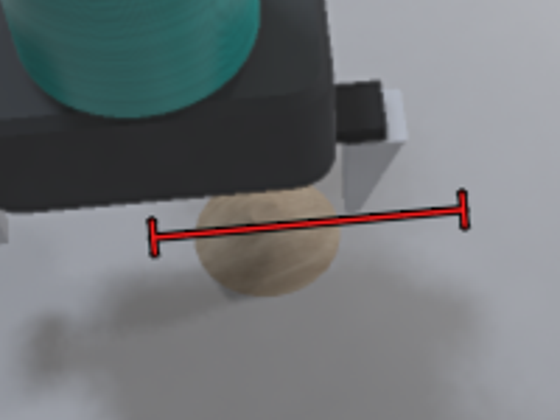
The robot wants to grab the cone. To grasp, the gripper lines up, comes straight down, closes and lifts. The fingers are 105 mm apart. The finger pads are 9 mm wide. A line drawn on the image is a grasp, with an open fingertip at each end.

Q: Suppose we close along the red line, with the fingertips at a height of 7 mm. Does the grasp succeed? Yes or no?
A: No
